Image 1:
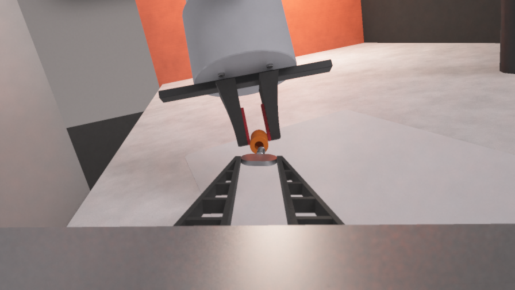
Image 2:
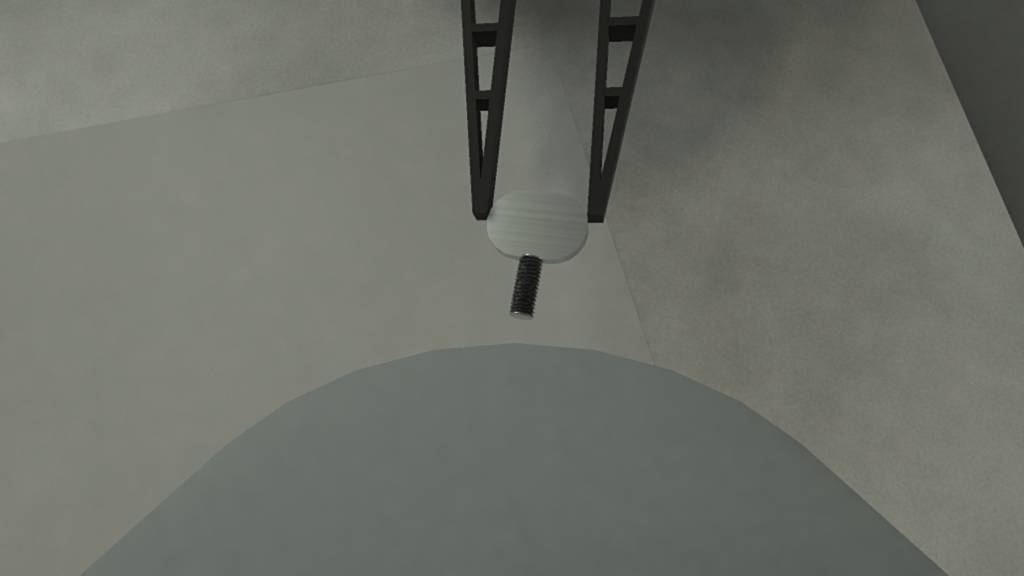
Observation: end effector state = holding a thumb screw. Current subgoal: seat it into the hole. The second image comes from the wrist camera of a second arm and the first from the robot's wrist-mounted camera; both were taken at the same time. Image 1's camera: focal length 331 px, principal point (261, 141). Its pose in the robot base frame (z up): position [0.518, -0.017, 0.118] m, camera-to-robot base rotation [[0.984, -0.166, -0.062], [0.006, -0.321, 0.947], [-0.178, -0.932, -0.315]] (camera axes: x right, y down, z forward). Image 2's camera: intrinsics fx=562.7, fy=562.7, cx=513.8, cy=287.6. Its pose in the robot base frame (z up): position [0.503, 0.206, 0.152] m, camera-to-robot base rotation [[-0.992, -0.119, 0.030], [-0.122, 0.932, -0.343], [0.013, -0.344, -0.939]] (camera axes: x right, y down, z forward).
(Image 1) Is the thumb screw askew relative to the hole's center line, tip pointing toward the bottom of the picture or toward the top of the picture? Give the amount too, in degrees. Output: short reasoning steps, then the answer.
Tip at (261, 150)
20 mm back along its center line: (258, 160)
If it were straight, that would be at (261, 160)
The difference has a component of 0.4 px toward the bottom of the picture
At about 1.72 px/mm, that's 0.4 / 1.72 = 0.2 mm
Its tail end leans asin(0.2 / 20) = 1° that way, so its tip points toward the top of the picture
Final answer: 1 degree up

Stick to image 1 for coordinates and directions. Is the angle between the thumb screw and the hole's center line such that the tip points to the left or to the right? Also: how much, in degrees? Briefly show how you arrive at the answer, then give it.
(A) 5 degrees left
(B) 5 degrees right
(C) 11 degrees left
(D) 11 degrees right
Tip at (261, 150)
20 mm back along its center line: (258, 160)
If it were straight, that would be at (261, 160)
The difference has a component of 3.1 px to the left
At about 1.79 px/mm, that's 3.1 / 1.79 = 1.7 mm
Its tail end leans asin(1.7 / 20) = 5° that way, so its tip points to the right
Final answer: B

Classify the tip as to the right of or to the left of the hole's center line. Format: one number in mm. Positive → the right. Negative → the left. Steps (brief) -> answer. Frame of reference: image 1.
Tip at (261, 150), hole at (259, 145)
Gap along the axis ≈ 12.9 mm
Pushed straight in, it lands at (261, 145)
Its miss has a component of 2.1 px to the right
Scale that way ≈ 1.53 px/mm
Offset = 2.1 / 1.53 = 1.4 mm
Final answer: 1.4
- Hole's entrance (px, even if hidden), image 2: (522, 384)
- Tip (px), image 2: (520, 316)
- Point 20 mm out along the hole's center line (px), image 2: (531, 282)
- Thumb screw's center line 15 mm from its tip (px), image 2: (534, 244)
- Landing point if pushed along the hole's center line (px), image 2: (514, 384)

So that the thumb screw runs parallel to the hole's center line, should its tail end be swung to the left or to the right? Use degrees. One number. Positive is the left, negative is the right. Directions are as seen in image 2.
5

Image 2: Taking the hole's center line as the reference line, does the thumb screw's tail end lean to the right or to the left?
Right

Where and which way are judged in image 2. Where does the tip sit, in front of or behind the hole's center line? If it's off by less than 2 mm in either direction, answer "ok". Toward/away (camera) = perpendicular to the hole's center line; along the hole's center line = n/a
ok
